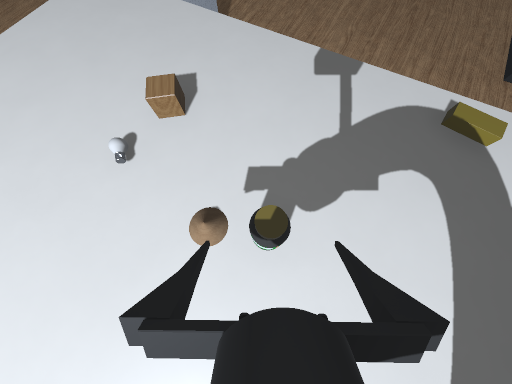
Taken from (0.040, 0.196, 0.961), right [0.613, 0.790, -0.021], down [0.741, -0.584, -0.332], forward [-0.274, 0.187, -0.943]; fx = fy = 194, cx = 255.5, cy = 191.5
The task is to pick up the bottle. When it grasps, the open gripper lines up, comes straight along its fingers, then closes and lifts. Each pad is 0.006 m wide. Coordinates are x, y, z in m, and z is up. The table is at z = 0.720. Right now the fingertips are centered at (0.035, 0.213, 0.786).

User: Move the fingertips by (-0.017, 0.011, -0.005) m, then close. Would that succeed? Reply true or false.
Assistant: true

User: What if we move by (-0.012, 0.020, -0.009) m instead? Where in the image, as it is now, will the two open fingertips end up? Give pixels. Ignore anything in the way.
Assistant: (222, 220) and (337, 220)

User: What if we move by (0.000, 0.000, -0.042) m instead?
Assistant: (219, 245) and (320, 246)
